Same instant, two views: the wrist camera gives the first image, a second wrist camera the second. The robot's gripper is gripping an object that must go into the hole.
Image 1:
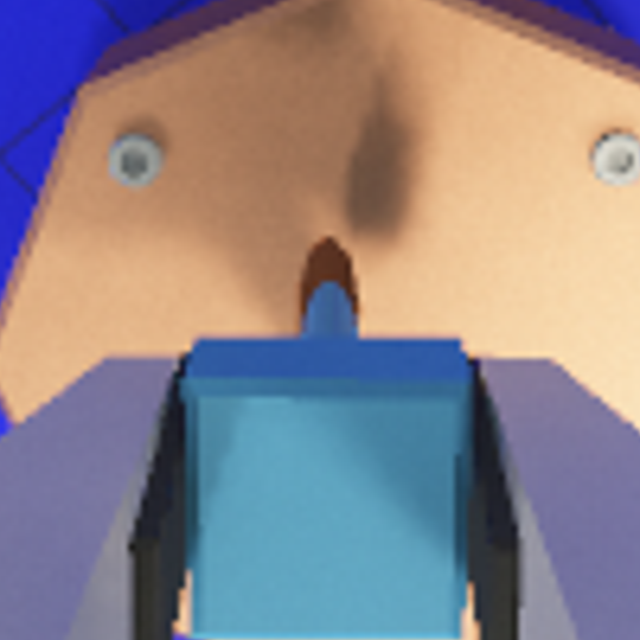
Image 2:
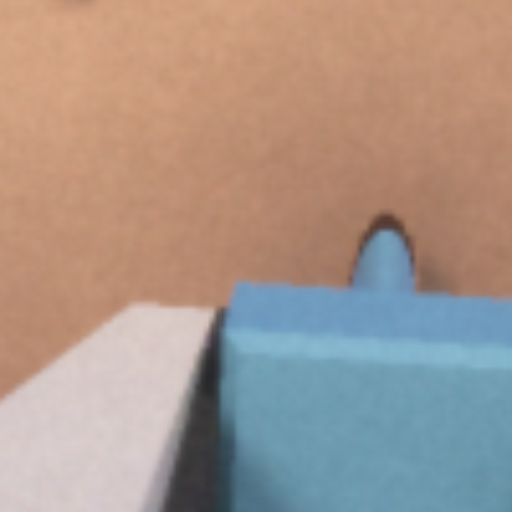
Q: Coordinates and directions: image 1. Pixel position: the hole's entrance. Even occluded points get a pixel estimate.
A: (328, 310)
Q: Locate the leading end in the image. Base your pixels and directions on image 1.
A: (329, 353)
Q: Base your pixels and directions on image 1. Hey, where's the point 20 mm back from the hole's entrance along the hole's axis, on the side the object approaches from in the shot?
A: (325, 398)
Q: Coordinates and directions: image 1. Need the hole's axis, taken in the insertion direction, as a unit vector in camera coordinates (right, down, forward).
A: [0.02, -0.31, 0.95]
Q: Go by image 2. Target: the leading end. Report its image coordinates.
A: (381, 312)
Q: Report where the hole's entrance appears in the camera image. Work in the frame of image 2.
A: (382, 299)
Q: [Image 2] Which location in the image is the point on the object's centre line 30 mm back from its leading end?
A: (378, 469)
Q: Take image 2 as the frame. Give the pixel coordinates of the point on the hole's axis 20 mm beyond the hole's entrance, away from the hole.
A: (384, 373)
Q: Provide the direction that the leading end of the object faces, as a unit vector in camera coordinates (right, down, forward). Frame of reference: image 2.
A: [0.02, -0.26, 0.97]
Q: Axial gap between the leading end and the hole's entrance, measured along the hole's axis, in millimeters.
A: 7.9 mm
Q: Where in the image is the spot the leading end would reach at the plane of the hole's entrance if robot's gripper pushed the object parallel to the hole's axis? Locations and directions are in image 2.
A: (380, 286)
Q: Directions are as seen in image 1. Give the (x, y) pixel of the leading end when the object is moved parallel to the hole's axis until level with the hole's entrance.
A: (330, 321)
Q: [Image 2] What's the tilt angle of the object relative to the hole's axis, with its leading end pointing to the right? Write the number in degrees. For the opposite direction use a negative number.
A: 1
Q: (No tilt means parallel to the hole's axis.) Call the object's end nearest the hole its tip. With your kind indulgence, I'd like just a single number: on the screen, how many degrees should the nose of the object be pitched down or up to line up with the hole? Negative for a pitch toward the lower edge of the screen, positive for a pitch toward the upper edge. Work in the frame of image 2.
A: -3°
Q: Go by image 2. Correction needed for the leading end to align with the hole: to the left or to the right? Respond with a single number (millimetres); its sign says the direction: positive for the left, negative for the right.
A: -0.1
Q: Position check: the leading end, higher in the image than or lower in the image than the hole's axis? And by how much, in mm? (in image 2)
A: higher, 1.1 mm
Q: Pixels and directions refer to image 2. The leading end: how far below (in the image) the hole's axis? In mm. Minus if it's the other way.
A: -1.1
